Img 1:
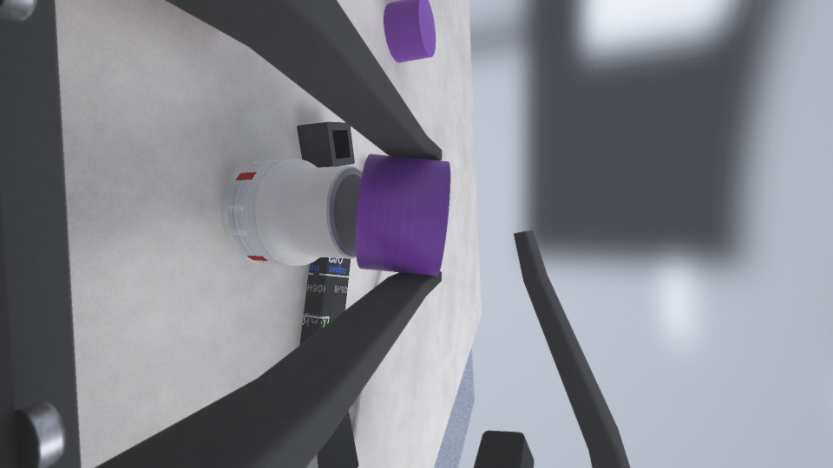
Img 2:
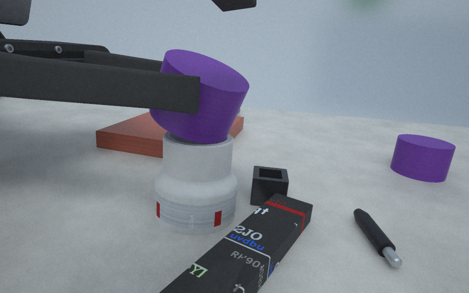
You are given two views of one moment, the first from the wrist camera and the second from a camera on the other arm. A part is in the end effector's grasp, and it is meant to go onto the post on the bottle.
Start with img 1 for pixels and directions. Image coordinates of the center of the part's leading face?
[366, 211]

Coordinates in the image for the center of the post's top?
[355, 212]

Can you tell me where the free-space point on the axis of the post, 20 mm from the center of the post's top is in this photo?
[398, 212]

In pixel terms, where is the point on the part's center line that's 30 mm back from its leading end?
[440, 218]

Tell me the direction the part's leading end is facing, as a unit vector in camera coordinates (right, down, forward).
[-1.00, -0.09, -0.02]

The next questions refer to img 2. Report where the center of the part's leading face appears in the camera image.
[190, 119]

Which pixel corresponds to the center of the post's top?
[198, 135]

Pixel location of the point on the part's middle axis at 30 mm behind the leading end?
[208, 70]

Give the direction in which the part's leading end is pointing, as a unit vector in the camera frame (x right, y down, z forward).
[-0.38, 0.80, 0.47]

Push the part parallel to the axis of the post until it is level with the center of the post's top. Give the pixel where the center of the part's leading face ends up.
[189, 133]

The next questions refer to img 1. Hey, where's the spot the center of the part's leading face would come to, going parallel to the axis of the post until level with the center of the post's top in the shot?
[347, 212]

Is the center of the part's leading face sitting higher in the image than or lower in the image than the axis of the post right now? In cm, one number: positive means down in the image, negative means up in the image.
-0.03

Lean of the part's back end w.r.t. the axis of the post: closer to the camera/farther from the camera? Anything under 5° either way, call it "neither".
farther

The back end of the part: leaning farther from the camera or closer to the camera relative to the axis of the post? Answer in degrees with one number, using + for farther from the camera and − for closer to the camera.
21

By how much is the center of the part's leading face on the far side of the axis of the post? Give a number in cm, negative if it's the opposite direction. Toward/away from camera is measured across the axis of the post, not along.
-0.60
